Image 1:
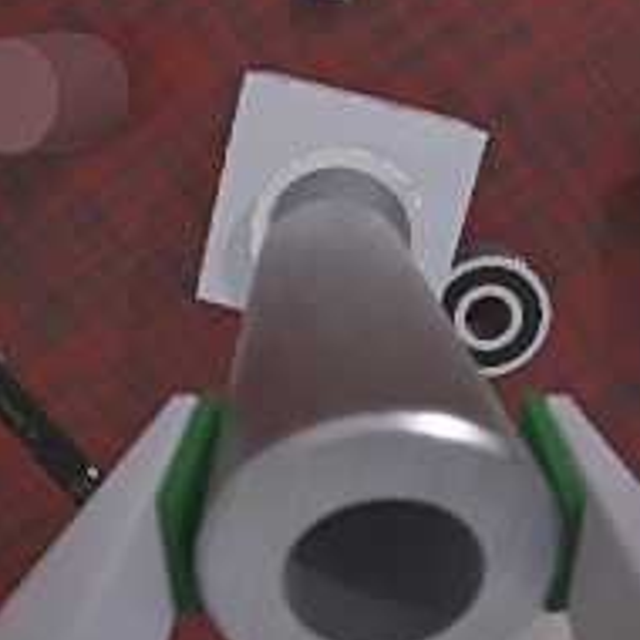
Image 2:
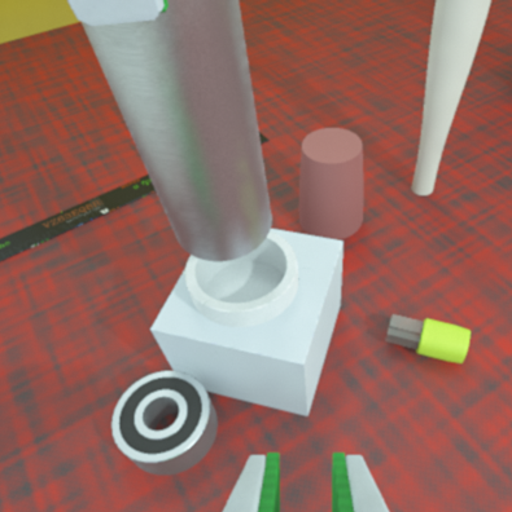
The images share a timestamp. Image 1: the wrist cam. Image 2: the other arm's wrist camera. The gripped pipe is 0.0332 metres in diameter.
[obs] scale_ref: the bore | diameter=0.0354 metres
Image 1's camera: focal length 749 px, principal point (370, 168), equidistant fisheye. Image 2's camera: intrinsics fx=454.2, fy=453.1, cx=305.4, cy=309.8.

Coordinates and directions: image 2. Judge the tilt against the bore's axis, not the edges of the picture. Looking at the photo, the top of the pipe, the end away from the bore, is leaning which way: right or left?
left
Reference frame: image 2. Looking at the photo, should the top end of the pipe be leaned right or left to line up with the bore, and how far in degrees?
Right, 2°
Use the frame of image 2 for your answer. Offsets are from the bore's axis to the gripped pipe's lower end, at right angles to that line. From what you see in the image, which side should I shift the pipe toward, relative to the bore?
The right
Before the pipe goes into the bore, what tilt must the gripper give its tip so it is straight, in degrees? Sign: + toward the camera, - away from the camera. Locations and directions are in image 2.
+5°
